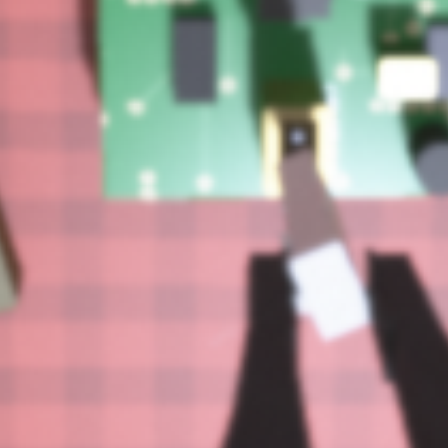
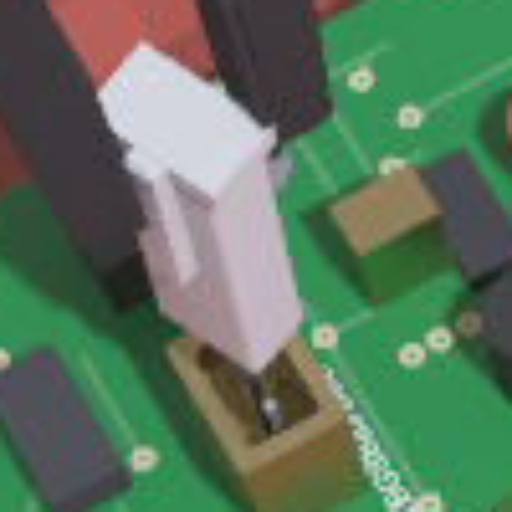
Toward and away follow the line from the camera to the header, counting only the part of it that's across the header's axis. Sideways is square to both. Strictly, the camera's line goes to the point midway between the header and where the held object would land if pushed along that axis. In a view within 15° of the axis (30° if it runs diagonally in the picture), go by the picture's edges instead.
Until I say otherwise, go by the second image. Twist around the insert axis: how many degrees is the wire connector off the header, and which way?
24°, counterclockwise

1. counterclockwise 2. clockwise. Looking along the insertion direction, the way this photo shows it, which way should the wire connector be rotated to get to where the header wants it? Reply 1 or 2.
2

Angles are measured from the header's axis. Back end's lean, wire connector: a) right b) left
a

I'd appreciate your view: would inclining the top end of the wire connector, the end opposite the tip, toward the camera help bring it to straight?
No

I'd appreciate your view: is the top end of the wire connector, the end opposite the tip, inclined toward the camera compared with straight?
Yes

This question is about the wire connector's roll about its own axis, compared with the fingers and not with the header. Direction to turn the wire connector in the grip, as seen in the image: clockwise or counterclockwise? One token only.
clockwise

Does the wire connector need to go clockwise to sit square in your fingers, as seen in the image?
Yes
